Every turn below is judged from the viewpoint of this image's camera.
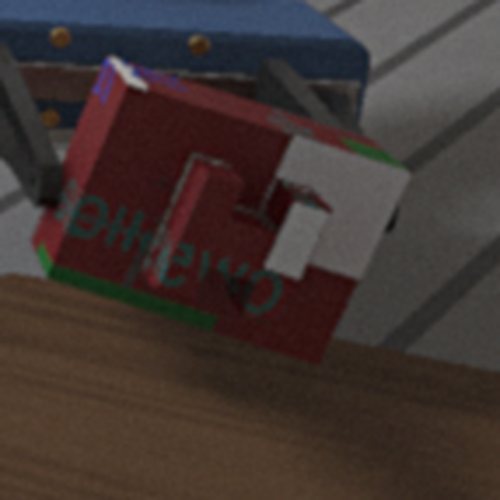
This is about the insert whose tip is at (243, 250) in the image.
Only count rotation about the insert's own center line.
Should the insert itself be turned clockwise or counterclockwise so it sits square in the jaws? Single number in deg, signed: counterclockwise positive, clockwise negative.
14

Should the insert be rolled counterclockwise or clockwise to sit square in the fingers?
counterclockwise
